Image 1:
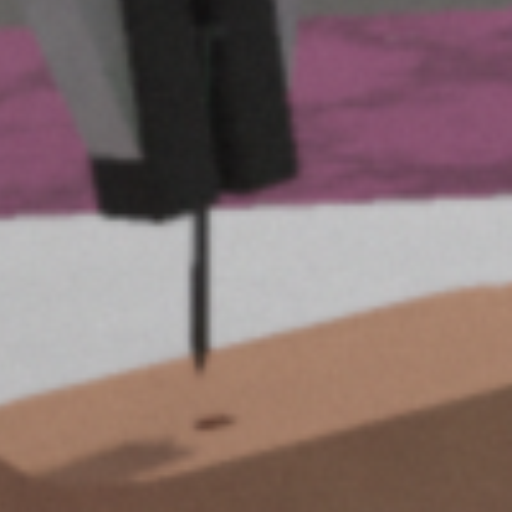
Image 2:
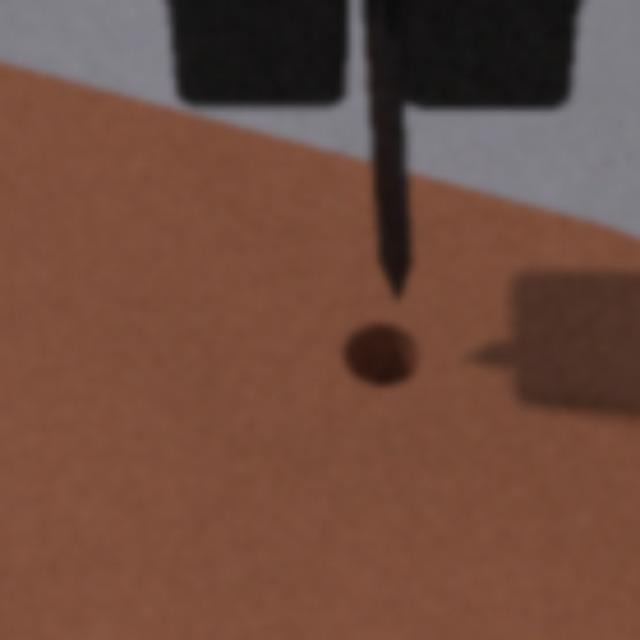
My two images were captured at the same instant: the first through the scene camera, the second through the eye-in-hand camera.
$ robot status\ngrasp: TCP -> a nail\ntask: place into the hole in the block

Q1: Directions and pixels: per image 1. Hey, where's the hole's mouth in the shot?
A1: (212, 422)

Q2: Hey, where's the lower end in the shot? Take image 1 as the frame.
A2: (199, 376)

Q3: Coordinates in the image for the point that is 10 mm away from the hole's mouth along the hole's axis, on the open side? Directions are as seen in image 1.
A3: (198, 335)

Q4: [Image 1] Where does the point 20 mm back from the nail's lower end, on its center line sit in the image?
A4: (201, 199)

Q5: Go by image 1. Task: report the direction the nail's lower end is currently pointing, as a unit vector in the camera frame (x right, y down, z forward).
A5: [-0.07, 0.86, 0.51]

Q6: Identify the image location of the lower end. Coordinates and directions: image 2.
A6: (398, 299)

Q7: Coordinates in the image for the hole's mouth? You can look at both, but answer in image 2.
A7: (383, 353)

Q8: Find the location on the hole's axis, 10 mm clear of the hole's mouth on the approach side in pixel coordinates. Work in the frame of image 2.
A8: (384, 255)

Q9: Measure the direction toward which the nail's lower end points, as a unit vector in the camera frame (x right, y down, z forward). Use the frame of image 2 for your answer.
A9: [0.06, 0.71, 0.71]

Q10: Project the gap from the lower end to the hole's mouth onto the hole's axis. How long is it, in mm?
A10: 6 mm

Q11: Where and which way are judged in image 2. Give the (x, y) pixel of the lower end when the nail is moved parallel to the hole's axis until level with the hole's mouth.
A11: (397, 353)

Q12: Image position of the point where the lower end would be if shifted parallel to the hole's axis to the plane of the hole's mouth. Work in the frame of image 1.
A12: (207, 425)

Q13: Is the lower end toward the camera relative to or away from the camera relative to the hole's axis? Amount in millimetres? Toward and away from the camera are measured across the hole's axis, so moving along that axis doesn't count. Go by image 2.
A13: 0 mm

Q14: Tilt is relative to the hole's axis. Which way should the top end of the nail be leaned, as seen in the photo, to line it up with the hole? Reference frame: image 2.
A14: Right

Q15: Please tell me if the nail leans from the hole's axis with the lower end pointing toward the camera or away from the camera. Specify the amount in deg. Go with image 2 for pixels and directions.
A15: 10 deg toward

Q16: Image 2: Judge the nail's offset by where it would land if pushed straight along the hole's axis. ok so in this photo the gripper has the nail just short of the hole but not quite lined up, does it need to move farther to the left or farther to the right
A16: farther to the left

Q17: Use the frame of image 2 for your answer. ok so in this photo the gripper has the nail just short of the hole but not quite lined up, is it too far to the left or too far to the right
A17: too far to the right

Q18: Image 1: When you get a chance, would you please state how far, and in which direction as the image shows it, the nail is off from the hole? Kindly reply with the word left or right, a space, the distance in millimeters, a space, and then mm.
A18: left 1 mm

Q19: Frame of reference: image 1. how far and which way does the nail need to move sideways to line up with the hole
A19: 1 mm right
